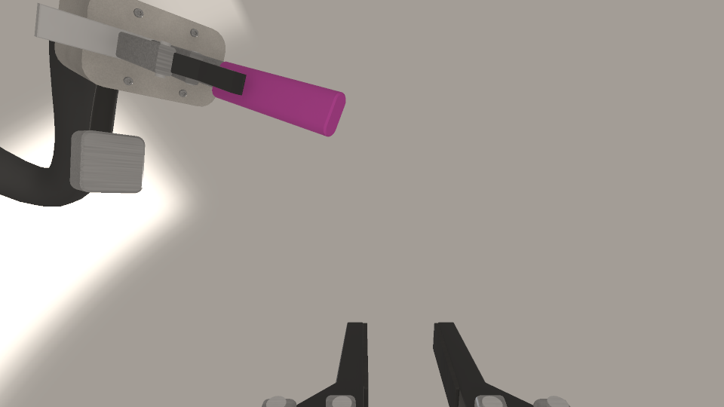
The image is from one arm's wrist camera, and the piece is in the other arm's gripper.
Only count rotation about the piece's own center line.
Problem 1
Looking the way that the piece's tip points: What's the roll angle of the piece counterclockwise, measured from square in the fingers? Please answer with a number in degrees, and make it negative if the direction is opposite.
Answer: 9
